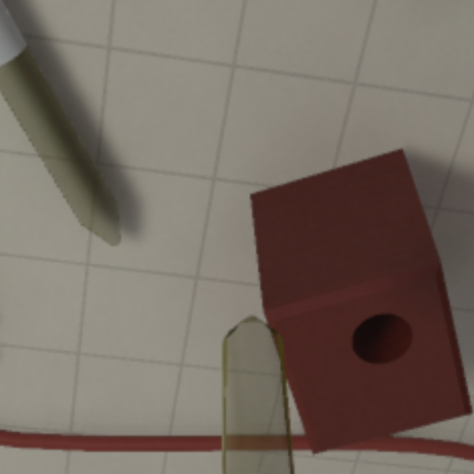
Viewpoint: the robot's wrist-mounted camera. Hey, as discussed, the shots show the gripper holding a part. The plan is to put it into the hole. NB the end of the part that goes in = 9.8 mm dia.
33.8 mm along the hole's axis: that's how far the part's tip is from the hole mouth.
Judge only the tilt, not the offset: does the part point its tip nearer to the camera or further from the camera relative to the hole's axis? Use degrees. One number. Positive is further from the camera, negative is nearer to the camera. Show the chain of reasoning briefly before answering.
If it were straight, the part would be seen about 35° from end-on
It's seen about 29° from end-on
Its tail end leans 35 - 29 = 6° nearer to the camera, so its tip points further from the camera
=> +6
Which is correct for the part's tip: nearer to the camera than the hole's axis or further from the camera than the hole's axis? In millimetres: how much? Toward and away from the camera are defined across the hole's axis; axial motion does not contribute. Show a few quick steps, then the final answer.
Tip at (251, 321), hole at (382, 339)
Gap along the axis ≈ 33.8 mm
Pushed straight in, it lands at (241, 218)
Its miss has a component of 145.6 px nearer to the camera
Scale that way ≈ 4.35 px/mm
Offset = 145.6 / 4.35 = 33.5 mm
=> Nearer, 33.5 mm
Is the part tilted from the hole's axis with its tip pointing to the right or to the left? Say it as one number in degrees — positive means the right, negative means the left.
+1
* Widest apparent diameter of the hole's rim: 62 px
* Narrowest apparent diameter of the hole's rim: 49 px
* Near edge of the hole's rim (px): (378, 314)
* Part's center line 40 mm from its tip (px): (258, 464)
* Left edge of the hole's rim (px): (351, 345)
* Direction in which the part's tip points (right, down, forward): [0.00, -0.59, 0.81]
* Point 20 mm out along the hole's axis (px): (396, 400)
